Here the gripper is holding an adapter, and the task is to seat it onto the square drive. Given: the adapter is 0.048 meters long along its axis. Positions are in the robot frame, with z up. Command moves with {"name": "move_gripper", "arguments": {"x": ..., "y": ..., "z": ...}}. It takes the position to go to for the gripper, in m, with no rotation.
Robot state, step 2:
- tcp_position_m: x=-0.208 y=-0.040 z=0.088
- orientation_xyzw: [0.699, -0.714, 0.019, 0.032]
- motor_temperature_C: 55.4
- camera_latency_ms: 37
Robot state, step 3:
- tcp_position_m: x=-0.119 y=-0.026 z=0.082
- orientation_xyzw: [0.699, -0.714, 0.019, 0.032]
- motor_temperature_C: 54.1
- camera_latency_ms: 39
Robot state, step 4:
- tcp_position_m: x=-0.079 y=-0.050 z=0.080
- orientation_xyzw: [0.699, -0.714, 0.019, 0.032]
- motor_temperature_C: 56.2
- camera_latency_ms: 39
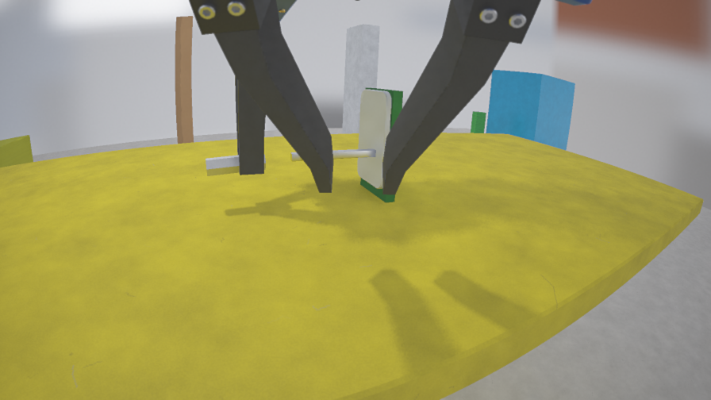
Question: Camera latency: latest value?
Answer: 39 ms
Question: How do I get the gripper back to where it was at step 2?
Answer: {"name": "move_gripper", "arguments": {"x": -0.208, "y": -0.040, "z": 0.088}}
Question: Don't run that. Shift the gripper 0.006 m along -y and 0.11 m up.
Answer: {"name": "move_gripper", "arguments": {"x": -0.079, "y": -0.056, "z": 0.190}}
